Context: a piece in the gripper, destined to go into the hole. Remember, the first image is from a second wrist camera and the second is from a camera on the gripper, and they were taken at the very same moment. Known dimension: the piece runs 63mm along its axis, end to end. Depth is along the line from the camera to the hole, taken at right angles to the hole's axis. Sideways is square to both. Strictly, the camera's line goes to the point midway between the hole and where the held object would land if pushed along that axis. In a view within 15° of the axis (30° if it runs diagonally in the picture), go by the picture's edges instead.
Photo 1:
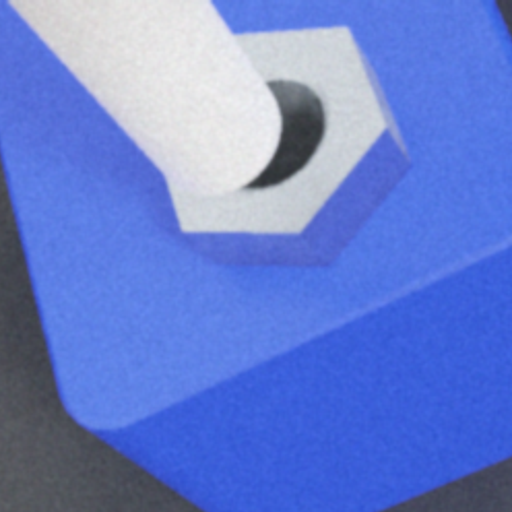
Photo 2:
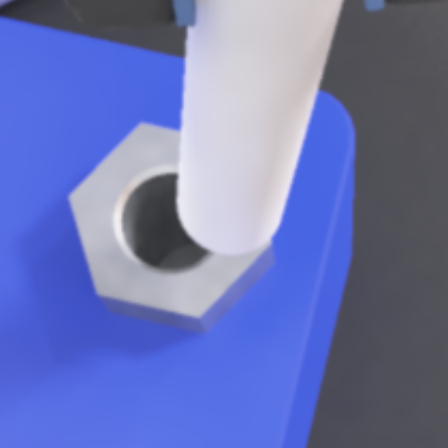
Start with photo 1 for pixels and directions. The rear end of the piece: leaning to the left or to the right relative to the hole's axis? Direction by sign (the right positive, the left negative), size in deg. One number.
1
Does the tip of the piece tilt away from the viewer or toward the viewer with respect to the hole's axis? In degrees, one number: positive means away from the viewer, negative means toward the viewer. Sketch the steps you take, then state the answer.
If it were straight, the piece would be seen about 39° from end-on
It's seen about 31° from end-on
Its rear end leans 39 - 31 = 8° toward the viewer, so its tip points away from the viewer
Final answer: 8
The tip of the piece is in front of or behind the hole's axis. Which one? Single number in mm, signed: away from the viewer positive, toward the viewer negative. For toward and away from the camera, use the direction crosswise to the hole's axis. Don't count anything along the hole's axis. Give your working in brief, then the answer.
Photo 1: tip at [217, 134], hole at [264, 130]
Photo 2: tip at [230, 204], hole at [170, 219]
Let g be the gap along the axis, d the offset away from photo 1's camera, and s the offset to the right in photo 1
s ≈ -2.9 mm
In photo 1 it looks 1.9 mm out along the axis: 0.62 g + 0.78 d + 0.01 s = 1.9
In photo 2 it looks 5.5 mm across the axis (right is positive): -0.94 d + 0.33 s = 5.5
Solving: g = 11.8 mm, d = -6.9 mm
Final answer: -6.9
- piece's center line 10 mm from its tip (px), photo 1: [170, 73]
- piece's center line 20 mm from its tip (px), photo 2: [246, 107]
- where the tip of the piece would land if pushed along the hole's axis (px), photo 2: [240, 245]
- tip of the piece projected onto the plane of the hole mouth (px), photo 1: [278, 207]
